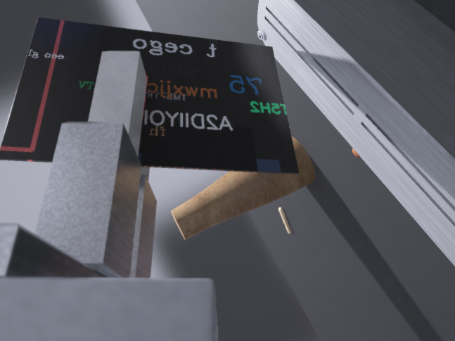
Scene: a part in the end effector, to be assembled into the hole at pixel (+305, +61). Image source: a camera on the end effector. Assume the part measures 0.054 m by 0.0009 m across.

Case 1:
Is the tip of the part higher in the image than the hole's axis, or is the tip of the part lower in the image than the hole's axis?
Lower

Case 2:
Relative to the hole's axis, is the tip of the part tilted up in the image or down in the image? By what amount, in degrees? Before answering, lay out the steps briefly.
Tip at [284, 103]
50 mm back along its center line: [140, 90]
If it were straight, that would be at [155, 169]
The difference has a component of 77.5 px up in the image
At about 3.1 px/mm, that's 77.5 / 3.1 = 25.0 mm
Its tail end leans asin(25.0 / 50) = 30° that way, so its tip points down in the image
Answer: Down, 30°

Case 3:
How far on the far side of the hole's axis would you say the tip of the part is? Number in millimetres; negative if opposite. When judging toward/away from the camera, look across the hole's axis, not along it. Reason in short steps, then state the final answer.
Tip at [284, 103], hole at [305, 61]
Gap along the axis ≈ 17.6 mm
Pushed straight in, it lands at [324, 82]
Its miss has a component of 7.0 px toward the camera
Scale that way ≈ 1.4 px/mm
Offset = 7.0 / 1.4 = 5.0 mm
Answer: -5.0

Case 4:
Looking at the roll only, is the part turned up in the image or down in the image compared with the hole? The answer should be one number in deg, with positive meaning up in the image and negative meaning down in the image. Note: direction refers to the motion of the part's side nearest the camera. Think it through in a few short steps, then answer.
Across its tip, its midline runs from [272, 50] to [298, 169]
Matched to the hole, that would run from [272, 51] to [299, 168]
So it's rolled about 1° down in the image
Answer: -1

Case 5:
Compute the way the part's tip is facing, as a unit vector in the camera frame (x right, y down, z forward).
[0.97, 0.09, 0.22]

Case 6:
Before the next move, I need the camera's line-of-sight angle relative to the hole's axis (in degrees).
61°

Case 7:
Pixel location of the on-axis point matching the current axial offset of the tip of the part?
[266, 80]
